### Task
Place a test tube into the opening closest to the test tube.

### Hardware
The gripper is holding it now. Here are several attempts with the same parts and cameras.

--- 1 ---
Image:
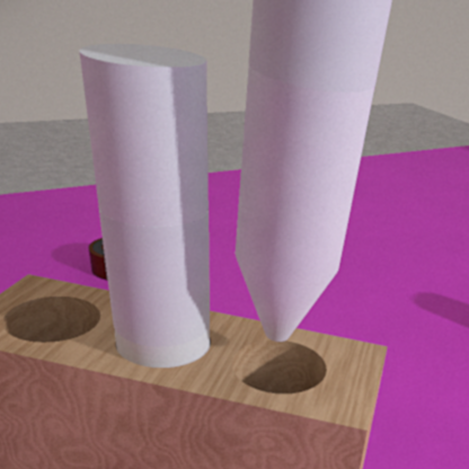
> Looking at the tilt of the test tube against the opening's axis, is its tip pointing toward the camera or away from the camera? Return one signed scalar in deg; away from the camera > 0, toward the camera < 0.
+3
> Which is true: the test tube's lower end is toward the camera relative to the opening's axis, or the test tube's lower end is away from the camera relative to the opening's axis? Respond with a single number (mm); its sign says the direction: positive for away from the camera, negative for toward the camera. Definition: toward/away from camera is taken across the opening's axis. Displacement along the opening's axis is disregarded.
+2.7
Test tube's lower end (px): (277, 334)
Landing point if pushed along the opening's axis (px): (275, 360)

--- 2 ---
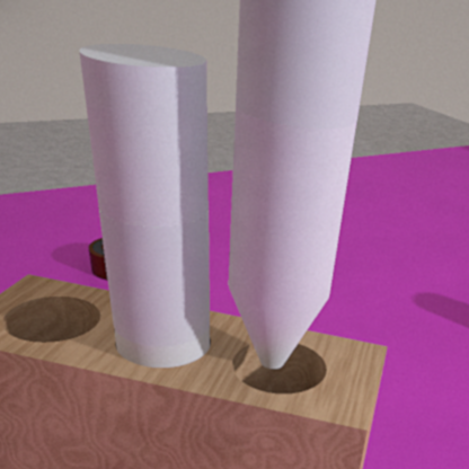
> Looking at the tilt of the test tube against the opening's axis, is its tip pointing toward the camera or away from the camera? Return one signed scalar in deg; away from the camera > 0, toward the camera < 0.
0
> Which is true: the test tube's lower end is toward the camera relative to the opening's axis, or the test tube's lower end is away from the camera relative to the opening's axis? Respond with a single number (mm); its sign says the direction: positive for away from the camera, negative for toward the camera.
+1.1
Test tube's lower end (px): (272, 362)
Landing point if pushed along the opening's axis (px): (272, 362)

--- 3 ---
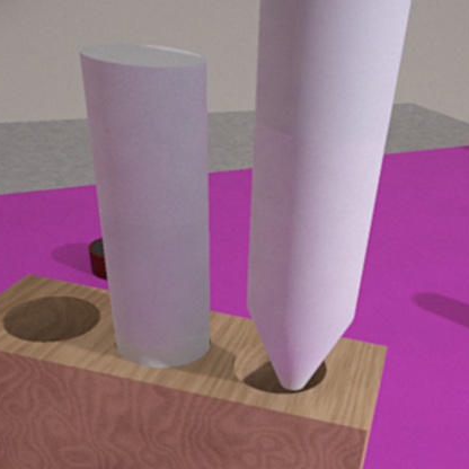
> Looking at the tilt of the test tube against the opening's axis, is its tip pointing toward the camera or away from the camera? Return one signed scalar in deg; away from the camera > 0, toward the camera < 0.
+2
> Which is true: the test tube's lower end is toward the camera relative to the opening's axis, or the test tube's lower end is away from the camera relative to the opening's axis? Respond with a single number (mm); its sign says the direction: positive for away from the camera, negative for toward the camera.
-10.5
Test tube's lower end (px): (292, 382)
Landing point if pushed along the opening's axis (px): (292, 387)

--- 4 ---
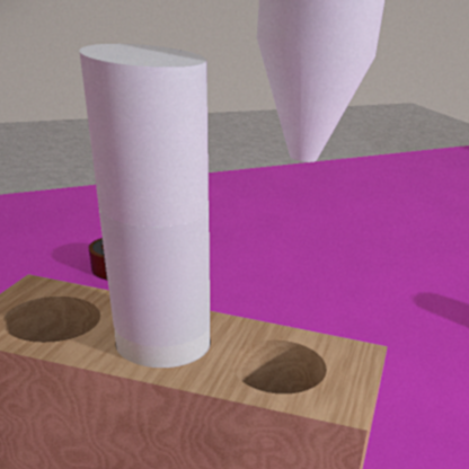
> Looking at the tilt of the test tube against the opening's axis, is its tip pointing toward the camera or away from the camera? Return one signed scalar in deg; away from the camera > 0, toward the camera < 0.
-1
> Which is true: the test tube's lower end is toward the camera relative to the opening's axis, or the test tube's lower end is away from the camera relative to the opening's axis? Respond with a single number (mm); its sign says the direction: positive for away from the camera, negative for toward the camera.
+12.1
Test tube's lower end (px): (303, 157)
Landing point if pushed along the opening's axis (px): (287, 344)

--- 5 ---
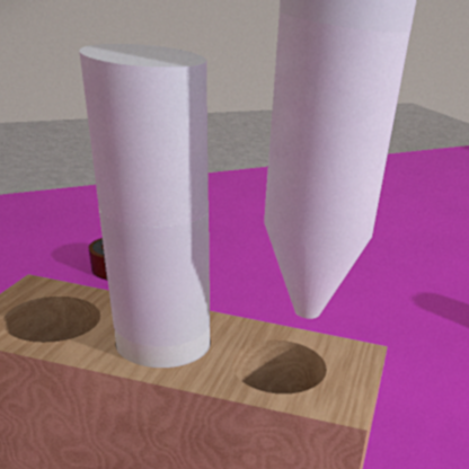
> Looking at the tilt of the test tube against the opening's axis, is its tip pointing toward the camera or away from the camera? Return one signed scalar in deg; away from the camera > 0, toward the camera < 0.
-1
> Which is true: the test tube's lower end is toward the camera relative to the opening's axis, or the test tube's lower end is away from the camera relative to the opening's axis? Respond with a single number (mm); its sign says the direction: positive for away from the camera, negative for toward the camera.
0.0
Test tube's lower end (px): (307, 312)
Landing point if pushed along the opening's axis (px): (301, 367)

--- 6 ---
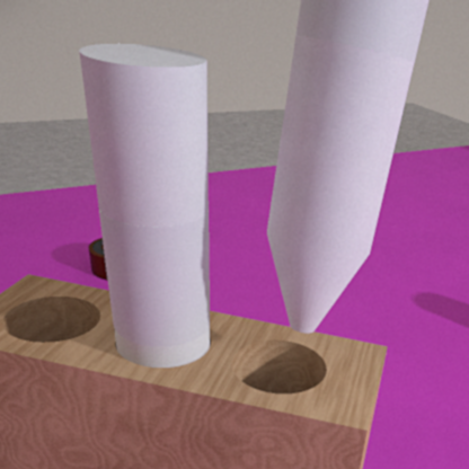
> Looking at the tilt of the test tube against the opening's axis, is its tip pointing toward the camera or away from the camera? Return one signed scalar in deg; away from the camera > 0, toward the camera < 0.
-9
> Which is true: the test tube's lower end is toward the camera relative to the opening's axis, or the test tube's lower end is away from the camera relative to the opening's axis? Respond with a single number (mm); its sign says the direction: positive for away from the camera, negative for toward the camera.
-0.1
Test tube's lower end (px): (302, 327)
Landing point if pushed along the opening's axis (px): (298, 367)

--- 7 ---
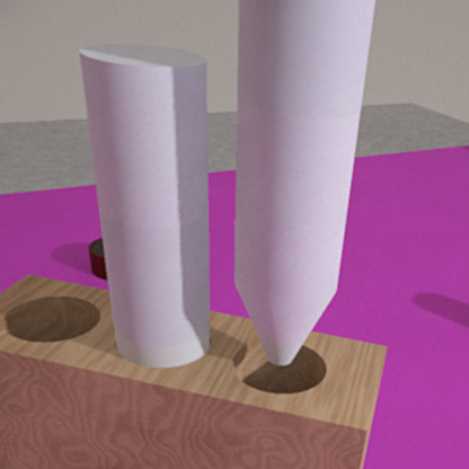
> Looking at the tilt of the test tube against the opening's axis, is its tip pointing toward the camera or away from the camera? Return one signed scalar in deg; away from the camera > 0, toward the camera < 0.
0
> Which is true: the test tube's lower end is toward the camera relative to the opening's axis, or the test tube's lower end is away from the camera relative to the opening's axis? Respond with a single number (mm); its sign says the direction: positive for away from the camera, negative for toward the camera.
0.0
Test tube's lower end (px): (280, 358)
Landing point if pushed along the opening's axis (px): (279, 365)

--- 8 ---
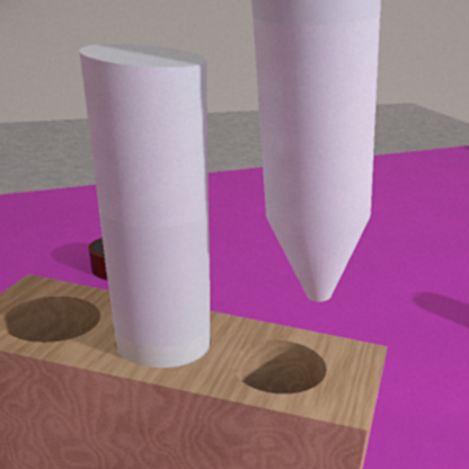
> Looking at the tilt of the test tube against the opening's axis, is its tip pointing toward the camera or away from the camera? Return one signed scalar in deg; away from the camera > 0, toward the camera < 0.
+2
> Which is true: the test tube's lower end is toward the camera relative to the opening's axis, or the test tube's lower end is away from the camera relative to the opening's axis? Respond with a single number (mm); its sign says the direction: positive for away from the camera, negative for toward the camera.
+10.1
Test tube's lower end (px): (319, 295)
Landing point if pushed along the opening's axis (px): (312, 350)
